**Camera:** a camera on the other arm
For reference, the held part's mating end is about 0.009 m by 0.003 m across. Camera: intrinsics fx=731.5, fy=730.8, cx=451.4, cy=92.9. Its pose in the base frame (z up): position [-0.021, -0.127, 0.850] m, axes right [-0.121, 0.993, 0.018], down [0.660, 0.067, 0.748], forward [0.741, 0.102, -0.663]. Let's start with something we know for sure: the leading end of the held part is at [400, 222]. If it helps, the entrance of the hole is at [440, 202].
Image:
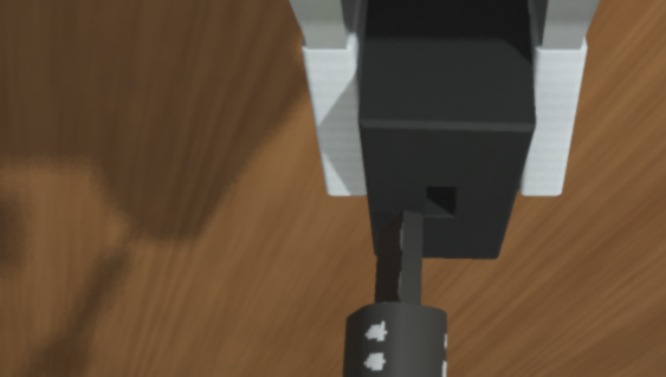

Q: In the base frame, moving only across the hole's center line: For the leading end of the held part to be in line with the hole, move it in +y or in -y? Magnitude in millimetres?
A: +y, 6 mm
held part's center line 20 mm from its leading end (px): [394, 369]
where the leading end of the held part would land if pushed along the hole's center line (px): [401, 204]
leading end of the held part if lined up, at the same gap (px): [440, 220]
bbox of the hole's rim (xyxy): [425, 186, 457, 217]

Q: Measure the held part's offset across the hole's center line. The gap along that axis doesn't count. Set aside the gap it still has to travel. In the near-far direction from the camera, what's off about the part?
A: It's too far from the camera.

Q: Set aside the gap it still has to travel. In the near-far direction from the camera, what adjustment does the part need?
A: Move it nearer the camera.
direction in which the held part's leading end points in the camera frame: [0.00, -0.85, 0.53]

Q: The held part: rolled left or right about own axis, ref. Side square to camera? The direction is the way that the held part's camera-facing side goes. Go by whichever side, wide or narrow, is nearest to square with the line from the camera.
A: right

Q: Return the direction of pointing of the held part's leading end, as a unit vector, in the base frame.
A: [-0.16, 0.00, -0.99]
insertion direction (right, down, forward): [0.01, -0.84, 0.54]

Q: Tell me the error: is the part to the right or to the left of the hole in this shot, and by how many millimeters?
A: To the left, 6 millimeters
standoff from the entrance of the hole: 3 mm
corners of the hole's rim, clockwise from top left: [426, 186], [457, 187], [453, 217], [425, 216]
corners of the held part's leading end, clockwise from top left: [379, 230], [403, 209], [422, 213], [397, 233]

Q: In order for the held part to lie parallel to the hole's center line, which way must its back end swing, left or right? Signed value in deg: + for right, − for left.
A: 0

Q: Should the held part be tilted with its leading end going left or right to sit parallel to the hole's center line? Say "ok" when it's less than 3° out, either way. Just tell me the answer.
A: ok

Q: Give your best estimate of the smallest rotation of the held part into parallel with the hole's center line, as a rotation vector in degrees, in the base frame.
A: [0, 0, 0]

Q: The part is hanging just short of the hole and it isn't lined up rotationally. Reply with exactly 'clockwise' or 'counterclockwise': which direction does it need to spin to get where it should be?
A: counterclockwise

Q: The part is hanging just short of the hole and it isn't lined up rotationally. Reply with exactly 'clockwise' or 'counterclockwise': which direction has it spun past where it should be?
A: clockwise
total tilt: 0°
